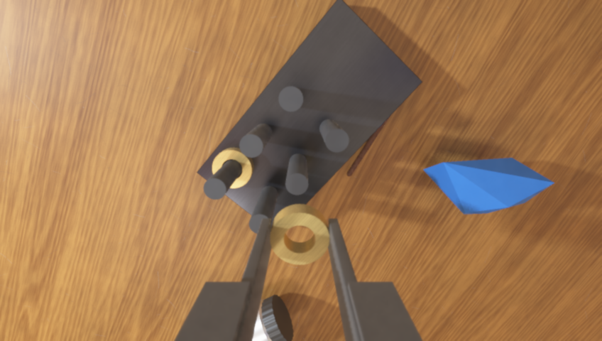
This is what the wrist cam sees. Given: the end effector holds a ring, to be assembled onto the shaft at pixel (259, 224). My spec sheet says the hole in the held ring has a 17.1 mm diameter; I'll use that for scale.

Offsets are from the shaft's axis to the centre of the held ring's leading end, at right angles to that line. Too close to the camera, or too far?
Too close.

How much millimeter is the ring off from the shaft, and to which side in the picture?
24.8 mm to the right
